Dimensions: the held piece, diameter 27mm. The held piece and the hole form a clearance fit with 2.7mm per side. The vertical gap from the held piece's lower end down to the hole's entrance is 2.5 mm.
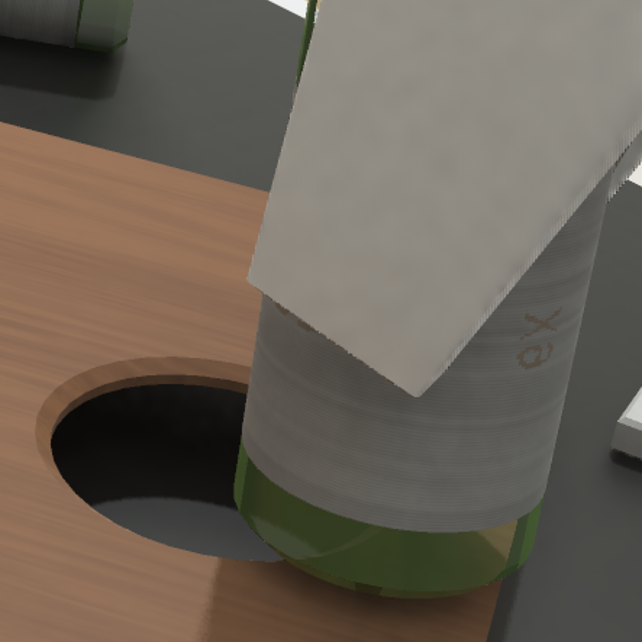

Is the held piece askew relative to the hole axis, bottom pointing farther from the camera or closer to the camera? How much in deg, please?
Closer, 4 degrees

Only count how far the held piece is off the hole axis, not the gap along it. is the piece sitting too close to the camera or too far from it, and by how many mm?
too close to the camera, 11.2 mm

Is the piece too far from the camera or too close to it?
Too close to the camera, by 11.2 mm.

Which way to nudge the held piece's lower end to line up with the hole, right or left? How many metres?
Left, 0.0160 m

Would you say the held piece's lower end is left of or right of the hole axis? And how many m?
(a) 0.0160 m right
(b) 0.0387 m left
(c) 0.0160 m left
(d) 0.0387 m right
a

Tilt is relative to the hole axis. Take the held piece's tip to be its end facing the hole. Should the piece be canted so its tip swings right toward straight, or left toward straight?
Left

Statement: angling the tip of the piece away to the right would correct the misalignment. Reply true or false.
false

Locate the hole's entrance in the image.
(218, 451)

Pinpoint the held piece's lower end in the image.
(379, 529)

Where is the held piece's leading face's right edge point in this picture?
(506, 554)

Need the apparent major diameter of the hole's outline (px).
338 px

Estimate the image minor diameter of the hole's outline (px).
175 px

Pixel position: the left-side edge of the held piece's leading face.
(253, 505)

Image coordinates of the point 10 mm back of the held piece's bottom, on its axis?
(397, 431)

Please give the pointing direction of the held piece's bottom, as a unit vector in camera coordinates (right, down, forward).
[-0.10, 0.92, 0.37]

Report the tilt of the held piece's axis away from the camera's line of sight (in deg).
61 degrees

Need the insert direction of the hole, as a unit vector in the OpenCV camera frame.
[-0.14, 0.89, 0.43]
